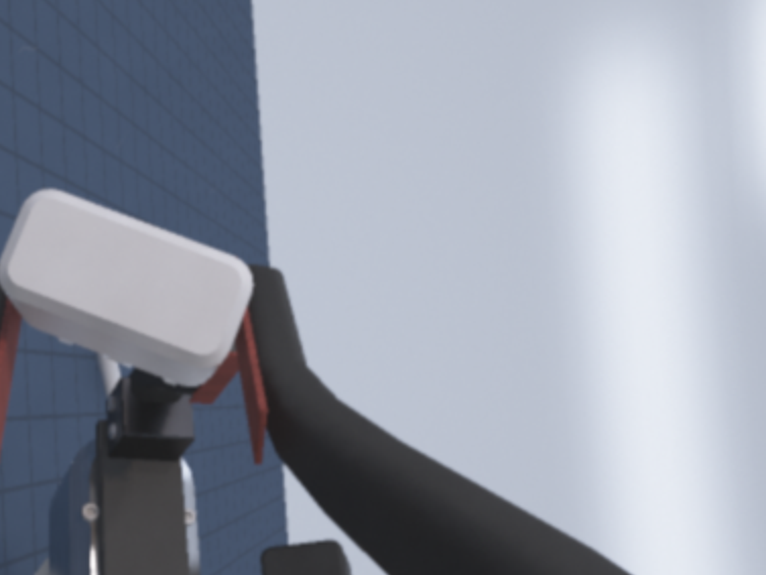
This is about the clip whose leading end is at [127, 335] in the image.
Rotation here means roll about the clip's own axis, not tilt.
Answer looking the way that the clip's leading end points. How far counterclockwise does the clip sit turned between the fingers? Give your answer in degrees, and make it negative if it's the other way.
-21
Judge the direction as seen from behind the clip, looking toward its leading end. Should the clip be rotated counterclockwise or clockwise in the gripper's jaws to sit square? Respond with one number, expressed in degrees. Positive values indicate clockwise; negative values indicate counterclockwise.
-21
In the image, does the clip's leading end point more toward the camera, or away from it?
Away
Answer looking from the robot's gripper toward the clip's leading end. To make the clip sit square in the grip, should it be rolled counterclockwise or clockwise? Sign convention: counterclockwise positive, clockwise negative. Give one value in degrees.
+21
